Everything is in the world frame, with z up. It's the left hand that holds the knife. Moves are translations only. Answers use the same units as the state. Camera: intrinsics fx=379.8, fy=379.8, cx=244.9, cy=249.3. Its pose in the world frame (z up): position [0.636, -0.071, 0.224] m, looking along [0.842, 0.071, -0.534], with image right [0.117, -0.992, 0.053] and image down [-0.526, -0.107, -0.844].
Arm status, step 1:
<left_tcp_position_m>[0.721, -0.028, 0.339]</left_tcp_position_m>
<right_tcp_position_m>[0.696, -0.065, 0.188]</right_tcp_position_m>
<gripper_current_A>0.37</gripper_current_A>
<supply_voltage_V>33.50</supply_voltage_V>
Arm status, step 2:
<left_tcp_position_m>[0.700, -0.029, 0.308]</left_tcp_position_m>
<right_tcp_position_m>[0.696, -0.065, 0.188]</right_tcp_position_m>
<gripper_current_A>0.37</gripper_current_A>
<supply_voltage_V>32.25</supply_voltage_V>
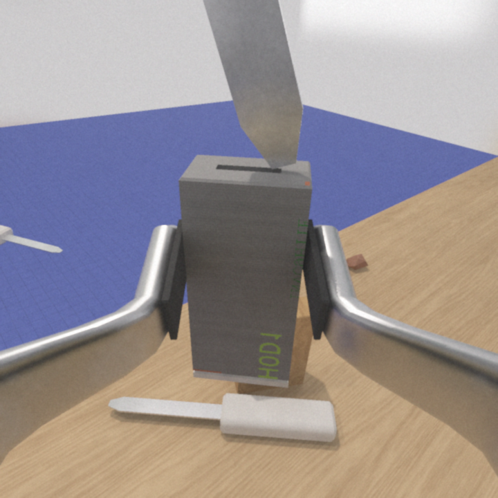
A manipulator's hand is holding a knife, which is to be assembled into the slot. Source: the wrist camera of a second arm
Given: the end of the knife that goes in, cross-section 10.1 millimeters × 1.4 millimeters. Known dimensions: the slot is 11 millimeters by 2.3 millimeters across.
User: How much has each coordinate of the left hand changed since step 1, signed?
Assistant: [-0.021, -0.001, -0.031]
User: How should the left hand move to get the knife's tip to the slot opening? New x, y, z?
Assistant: [0.700, -0.023, 0.307]
